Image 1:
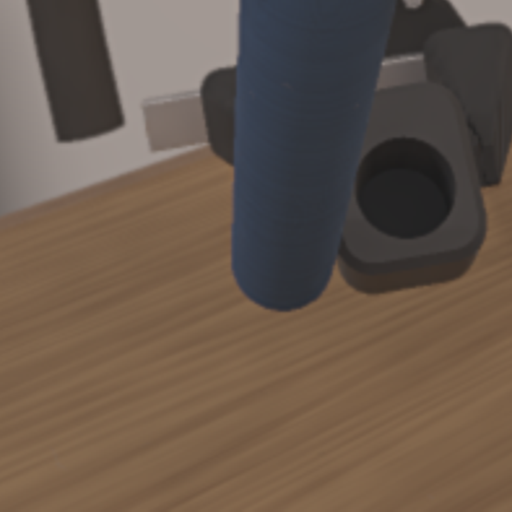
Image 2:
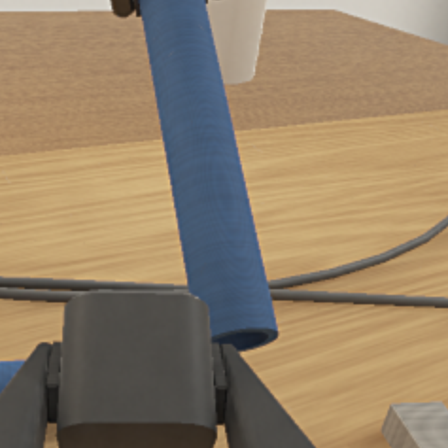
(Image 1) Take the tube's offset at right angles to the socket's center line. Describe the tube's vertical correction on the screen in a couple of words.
Move it up
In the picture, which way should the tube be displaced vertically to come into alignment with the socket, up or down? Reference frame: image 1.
Up
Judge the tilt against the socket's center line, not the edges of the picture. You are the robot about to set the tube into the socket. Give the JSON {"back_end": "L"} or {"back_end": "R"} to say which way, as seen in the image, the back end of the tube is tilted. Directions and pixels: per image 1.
{"back_end": "R"}
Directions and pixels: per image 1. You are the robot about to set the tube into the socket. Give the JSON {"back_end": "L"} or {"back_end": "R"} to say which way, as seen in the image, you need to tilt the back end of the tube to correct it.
{"back_end": "L"}
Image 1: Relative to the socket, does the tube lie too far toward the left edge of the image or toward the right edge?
It lies too far toward the left edge.
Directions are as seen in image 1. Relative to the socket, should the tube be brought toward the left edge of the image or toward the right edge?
It should be brought toward the right edge.
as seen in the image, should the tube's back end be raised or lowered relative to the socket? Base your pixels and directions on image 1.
it should be lowered.
